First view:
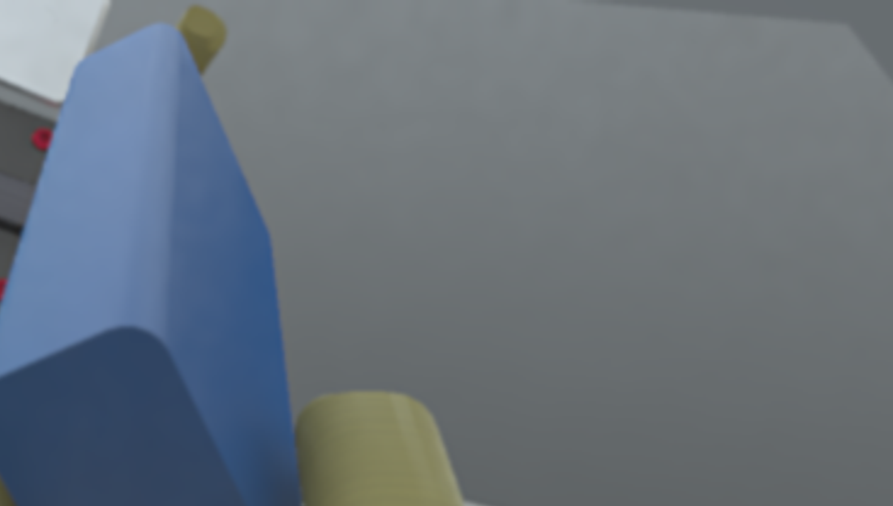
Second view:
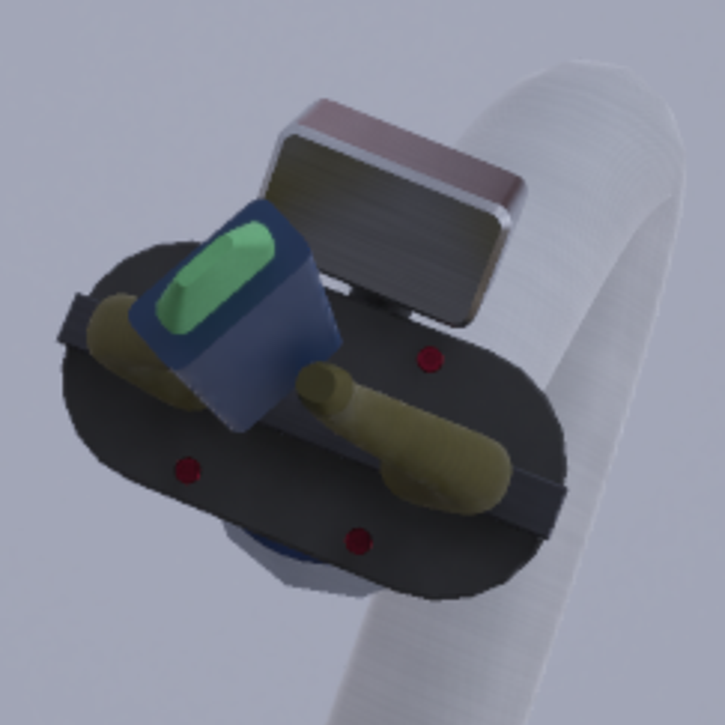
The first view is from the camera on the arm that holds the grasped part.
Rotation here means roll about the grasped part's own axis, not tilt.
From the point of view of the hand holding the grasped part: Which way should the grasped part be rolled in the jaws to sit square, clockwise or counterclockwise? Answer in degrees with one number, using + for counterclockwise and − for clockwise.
-26
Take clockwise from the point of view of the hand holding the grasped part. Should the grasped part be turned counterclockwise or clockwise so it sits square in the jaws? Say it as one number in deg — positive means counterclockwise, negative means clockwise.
-26
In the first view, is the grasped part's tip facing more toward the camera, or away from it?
Away
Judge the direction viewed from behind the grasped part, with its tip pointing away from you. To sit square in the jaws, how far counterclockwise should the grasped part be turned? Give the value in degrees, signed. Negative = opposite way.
-26
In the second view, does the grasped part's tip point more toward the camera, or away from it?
Toward
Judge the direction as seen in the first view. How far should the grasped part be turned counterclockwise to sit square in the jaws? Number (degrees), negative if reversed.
-26
